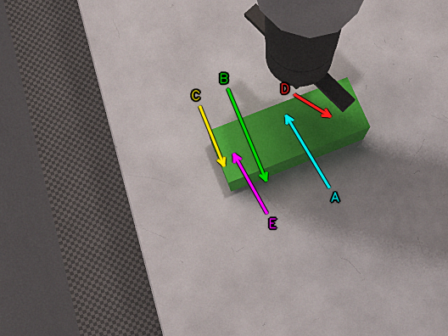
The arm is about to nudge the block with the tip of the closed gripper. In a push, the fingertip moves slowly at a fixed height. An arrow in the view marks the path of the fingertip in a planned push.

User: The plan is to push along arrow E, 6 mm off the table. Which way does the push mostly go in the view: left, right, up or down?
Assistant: up

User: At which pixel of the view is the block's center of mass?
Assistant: (288, 135)

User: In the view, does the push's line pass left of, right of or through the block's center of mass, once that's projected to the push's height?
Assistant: Left of it

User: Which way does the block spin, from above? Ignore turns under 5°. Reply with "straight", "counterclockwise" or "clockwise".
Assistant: clockwise
